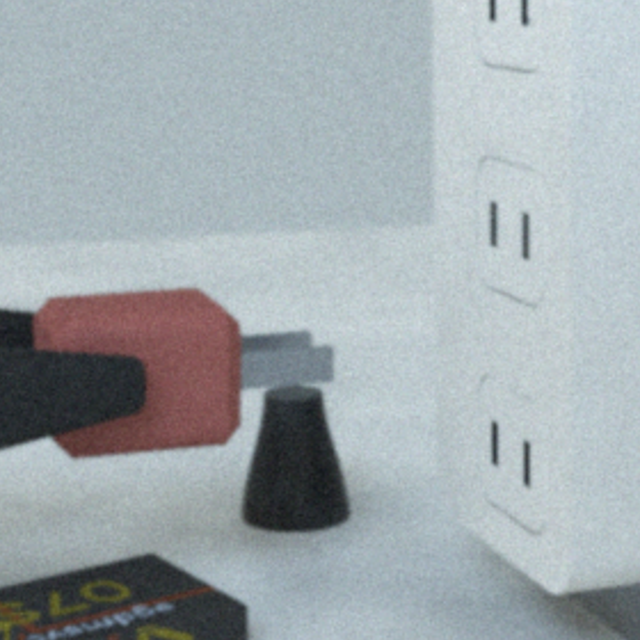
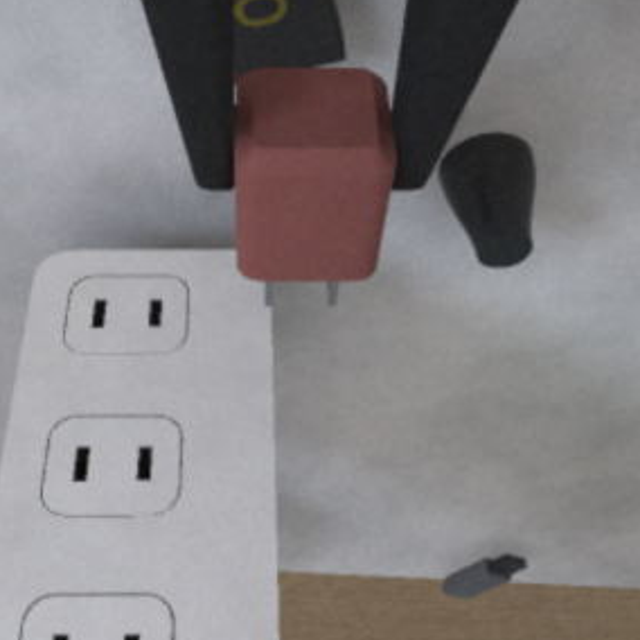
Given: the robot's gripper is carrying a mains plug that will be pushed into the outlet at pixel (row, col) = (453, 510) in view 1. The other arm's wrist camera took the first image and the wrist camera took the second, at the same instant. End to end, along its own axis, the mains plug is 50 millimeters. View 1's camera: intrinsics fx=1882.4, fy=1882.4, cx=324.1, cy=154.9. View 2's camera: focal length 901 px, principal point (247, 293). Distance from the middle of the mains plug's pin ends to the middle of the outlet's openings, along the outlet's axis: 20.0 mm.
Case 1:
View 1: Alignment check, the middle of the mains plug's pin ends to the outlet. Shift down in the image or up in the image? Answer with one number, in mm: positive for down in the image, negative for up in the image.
20

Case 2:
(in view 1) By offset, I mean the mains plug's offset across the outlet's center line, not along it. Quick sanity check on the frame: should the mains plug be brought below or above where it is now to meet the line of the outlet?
Below

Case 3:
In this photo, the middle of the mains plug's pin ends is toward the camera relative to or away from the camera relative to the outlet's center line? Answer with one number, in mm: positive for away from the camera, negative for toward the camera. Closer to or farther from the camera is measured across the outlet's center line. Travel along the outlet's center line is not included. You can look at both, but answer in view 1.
34

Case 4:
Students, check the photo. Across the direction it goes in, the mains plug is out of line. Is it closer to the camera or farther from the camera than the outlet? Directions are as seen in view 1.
Farther

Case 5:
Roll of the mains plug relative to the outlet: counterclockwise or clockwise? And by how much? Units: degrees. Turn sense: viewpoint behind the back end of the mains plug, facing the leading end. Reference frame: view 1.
0°
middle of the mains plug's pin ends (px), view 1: (321, 355)
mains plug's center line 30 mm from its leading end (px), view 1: (158, 368)
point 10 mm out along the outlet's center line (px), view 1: (454, 460)
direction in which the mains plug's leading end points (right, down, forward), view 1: [0.95, -0.04, 0.31]
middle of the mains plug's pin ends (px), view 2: (299, 295)
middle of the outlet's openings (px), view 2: (127, 313)
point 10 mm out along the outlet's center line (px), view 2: (122, 286)
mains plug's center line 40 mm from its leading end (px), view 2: (310, 152)
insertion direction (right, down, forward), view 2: [0.00, 0.60, 0.80]
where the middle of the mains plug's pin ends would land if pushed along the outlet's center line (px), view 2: (295, 350)
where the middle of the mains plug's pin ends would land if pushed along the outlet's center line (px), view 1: (425, 345)

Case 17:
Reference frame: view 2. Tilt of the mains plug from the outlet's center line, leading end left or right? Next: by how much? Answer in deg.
0°
